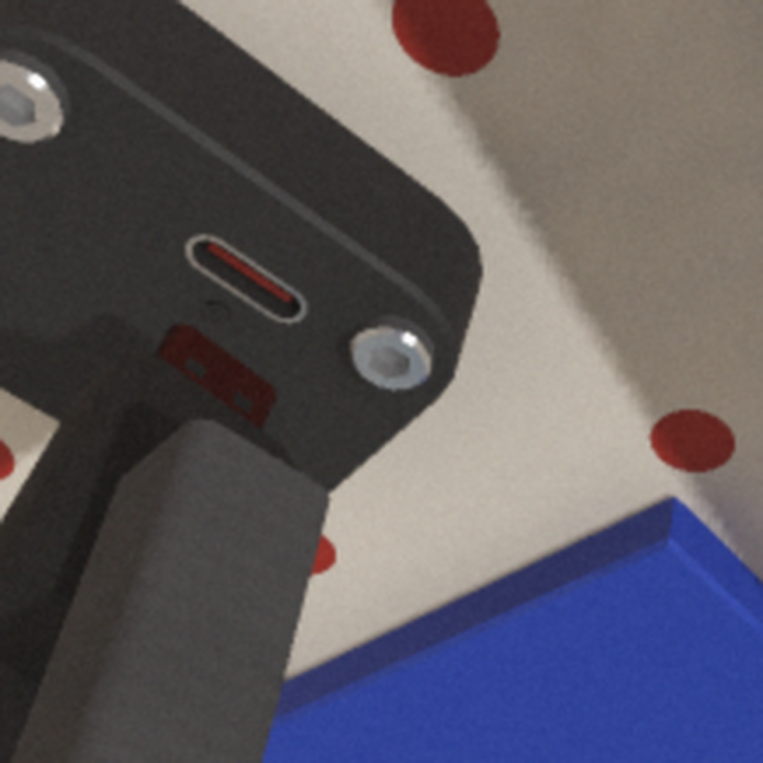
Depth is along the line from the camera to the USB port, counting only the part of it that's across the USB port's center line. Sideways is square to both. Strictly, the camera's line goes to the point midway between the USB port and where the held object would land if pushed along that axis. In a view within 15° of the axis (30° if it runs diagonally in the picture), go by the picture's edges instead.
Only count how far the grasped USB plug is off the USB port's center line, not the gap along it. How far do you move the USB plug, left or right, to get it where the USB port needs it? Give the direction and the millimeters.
0.9 mm left
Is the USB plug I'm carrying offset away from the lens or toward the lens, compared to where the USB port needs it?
It's offset toward the lens.
